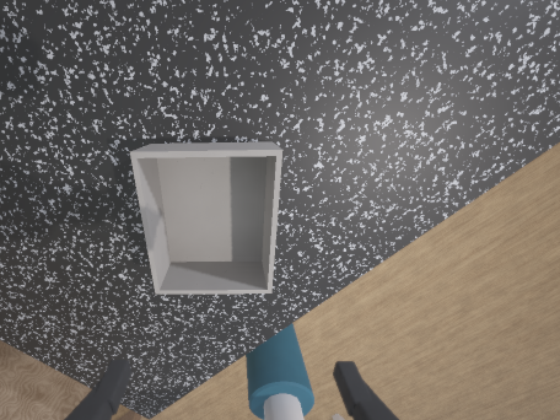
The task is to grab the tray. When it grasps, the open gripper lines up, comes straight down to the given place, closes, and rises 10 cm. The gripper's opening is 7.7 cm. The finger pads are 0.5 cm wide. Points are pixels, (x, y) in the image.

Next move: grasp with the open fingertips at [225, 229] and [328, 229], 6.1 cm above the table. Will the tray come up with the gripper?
No
